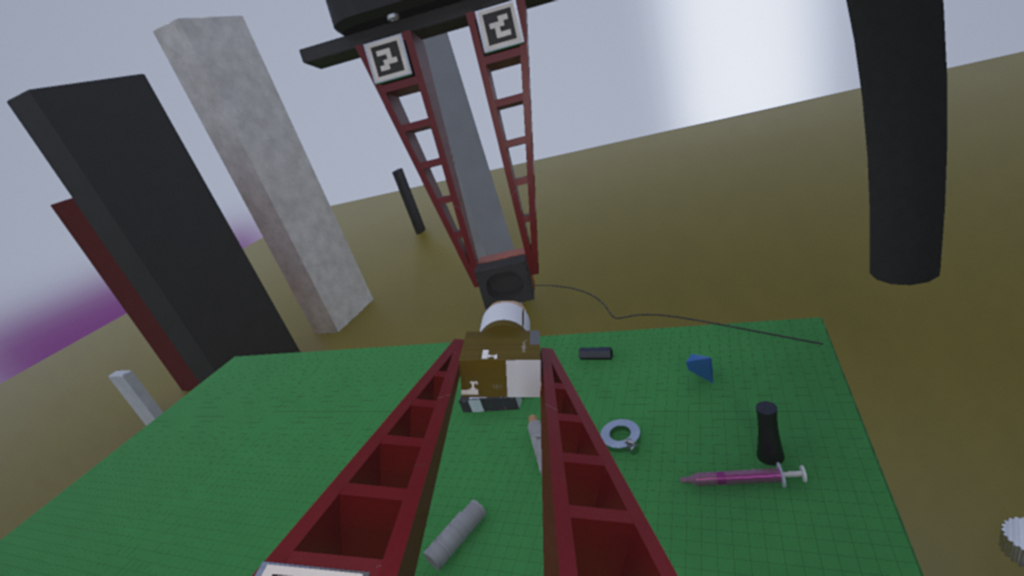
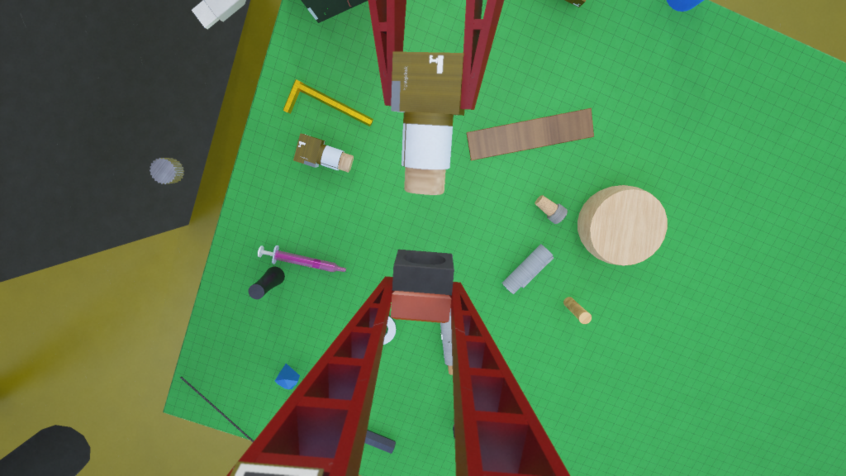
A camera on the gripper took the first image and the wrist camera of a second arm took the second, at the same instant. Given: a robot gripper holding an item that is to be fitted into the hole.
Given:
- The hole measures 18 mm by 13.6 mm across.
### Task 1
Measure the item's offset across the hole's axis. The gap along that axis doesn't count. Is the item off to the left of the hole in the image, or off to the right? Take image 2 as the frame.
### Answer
It's off to the left.
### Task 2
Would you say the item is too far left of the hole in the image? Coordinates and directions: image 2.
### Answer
Yes
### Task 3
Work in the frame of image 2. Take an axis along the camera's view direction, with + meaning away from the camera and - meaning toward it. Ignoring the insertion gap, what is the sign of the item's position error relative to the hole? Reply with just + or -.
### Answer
+
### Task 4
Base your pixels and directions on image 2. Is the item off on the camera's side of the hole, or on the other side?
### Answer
the other side
